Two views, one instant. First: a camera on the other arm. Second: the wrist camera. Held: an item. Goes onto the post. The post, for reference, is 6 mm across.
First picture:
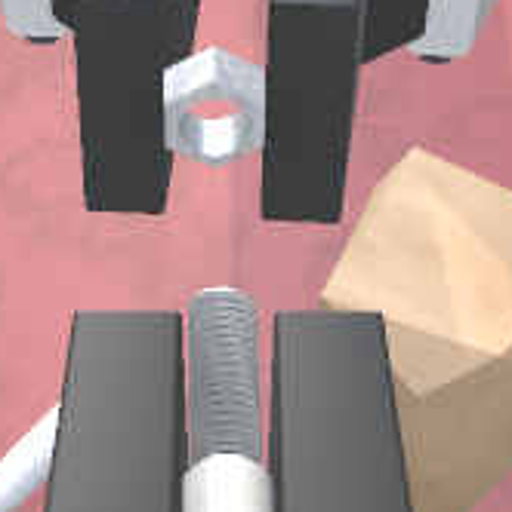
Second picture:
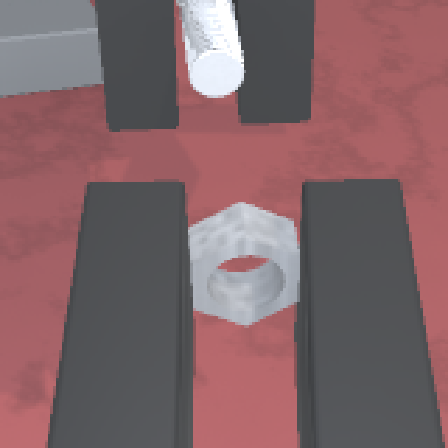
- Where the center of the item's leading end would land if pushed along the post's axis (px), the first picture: (220, 325)
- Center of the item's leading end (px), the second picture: (240, 244)
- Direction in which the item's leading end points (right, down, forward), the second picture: [-0.09, -0.73, 0.68]
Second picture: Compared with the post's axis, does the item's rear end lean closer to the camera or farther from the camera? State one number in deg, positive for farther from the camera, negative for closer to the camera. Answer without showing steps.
3
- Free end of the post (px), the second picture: (216, 75)
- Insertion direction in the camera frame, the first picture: [0.02, 0.85, -0.53]
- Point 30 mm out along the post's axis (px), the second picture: (245, 265)
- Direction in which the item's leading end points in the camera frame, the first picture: [0.03, 0.82, -0.57]
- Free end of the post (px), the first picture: (221, 307)
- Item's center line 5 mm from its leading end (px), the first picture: (213, 92)
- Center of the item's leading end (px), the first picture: (214, 127)
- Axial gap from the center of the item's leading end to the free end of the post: 24 mm
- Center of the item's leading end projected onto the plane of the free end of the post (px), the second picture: (218, 95)
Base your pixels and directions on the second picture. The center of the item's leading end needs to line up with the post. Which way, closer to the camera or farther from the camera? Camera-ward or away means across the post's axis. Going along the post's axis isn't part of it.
Closer
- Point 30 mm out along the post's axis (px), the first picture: (214, 67)
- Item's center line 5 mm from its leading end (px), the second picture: (246, 282)
